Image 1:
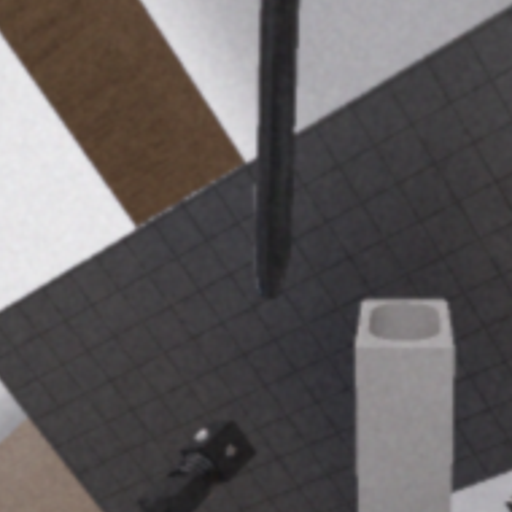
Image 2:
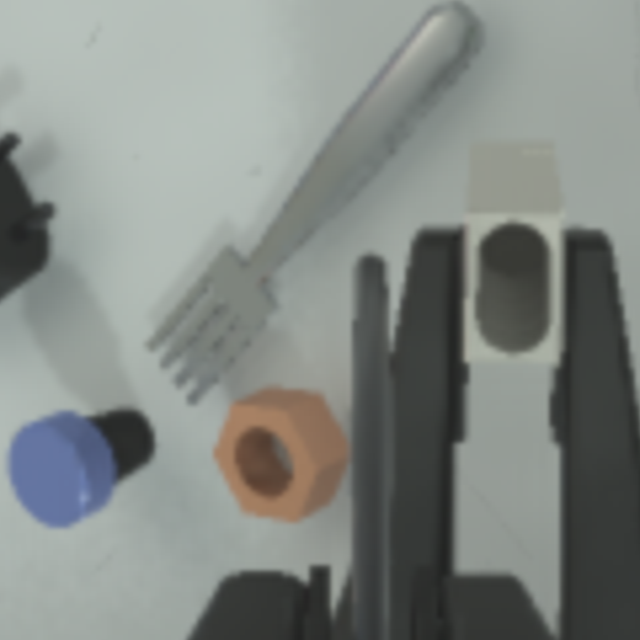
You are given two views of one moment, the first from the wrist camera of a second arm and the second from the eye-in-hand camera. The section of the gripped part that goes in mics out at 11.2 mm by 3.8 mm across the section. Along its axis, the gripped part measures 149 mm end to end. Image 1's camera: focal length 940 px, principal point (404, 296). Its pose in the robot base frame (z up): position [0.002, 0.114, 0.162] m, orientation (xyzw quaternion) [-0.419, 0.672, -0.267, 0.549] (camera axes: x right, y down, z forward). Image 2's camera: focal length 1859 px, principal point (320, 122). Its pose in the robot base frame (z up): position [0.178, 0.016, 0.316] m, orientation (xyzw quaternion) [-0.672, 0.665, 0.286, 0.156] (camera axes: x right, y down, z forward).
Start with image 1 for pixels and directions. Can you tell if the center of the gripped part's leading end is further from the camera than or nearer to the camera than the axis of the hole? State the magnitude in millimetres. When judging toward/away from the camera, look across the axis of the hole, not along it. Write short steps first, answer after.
Image 1: leading end at (272, 291), hole at (404, 320)
Image 2: leading end at (371, 290), hole at (513, 288)
Let g be the gap along the axis, d the offset away from image 1's camera, and s the offset to the right in image 1
s ≈ -16.9 mm
In image 1 it looks 3.7 mm out along the axis: 0.95 g + 0.3 d + 0.02 s = 3.7
In image 2 it looks -0.2 mm out along the axis: 0.27 g - 0.96 d - 0.03 s = -0.2
Solving: g = 3.7 mm, d = 1.8 mm
=> 1.8 mm further

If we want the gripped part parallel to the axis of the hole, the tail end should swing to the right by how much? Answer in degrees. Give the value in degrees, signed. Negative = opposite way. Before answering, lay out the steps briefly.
Leading end at (272, 291)
30 mm back along its center line: (279, 50)
If it were straight, that would be at (262, 49)
The difference has a component of 16.8 px to the right
At about 8.44 px/mm, that's 16.8 / 8.44 = 2.0 mm
Its tail end leans asin(2.0 / 30) = 4° that way, so its leading end points to the left
=> -4
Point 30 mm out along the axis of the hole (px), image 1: (404, 82)
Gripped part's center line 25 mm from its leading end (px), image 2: (371, 355)
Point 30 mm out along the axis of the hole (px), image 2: (516, 367)
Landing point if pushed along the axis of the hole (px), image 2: (373, 281)
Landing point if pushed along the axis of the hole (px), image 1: (273, 319)
